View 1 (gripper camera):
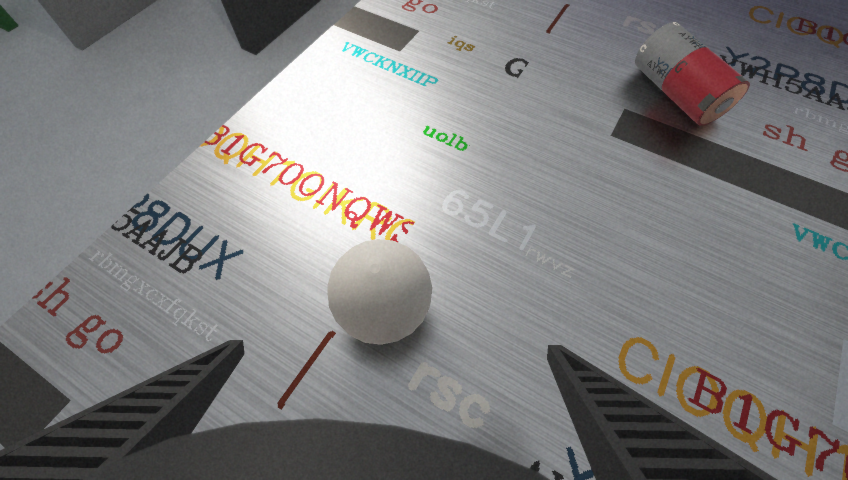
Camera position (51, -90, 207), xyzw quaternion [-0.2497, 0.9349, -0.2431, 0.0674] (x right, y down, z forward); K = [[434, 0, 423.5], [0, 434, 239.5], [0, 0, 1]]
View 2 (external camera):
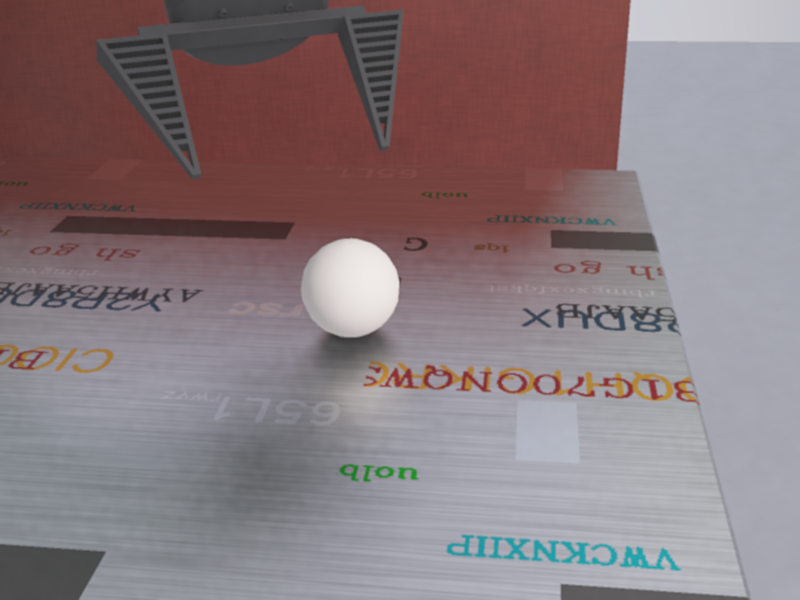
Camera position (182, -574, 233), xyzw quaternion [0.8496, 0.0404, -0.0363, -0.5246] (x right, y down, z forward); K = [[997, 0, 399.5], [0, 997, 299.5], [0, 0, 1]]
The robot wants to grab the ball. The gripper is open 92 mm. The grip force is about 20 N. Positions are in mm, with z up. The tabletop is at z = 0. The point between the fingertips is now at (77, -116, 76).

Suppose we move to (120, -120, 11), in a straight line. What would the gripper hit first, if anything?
Nothing

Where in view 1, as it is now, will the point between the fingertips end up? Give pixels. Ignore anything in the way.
(330, 334)

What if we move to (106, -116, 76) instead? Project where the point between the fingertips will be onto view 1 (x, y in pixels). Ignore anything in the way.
(319, 305)

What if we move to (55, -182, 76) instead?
(546, 218)
